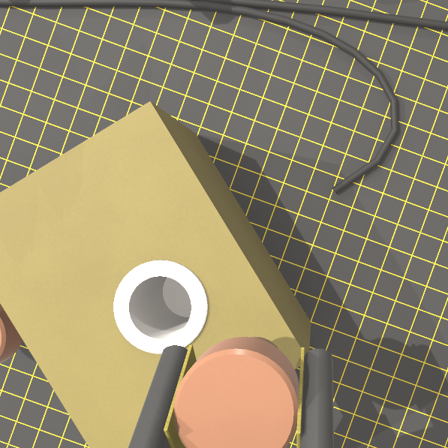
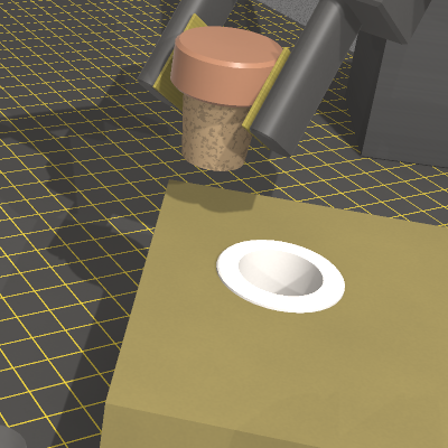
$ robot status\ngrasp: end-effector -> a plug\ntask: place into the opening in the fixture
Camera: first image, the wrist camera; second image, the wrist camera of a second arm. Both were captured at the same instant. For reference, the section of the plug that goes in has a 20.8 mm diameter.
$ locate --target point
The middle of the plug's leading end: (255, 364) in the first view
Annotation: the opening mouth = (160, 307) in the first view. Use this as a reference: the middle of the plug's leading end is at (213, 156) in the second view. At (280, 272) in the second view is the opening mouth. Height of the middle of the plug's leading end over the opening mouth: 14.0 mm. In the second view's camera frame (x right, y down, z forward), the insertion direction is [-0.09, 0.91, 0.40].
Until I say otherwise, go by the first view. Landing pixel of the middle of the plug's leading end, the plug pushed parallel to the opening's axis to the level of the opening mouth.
(261, 350)
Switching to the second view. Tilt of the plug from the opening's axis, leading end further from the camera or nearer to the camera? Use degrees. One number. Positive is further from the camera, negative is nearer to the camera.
0
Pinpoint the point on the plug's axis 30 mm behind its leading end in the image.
(229, 54)
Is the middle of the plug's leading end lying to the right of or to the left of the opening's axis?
Left
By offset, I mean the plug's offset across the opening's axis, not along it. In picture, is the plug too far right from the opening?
No
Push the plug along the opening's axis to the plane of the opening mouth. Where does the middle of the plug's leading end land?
(206, 201)
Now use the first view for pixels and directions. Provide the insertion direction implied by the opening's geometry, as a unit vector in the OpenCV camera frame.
[0.00, -0.01, 1.00]
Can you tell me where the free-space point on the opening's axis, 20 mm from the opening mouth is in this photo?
(135, 321)
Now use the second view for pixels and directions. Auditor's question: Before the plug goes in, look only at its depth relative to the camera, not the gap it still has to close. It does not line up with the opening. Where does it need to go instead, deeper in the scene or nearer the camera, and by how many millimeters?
Nearer the camera, 30 mm
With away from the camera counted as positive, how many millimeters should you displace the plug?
-30 mm
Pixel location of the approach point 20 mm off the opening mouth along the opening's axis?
(294, 202)
